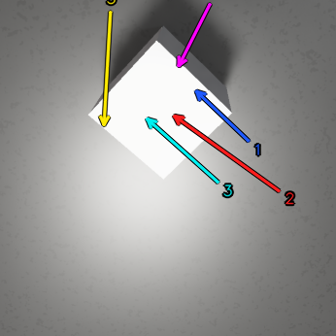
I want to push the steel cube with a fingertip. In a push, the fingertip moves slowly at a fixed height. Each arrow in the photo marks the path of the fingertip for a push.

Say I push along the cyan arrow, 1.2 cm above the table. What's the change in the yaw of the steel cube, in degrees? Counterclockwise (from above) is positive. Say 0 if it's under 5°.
-36
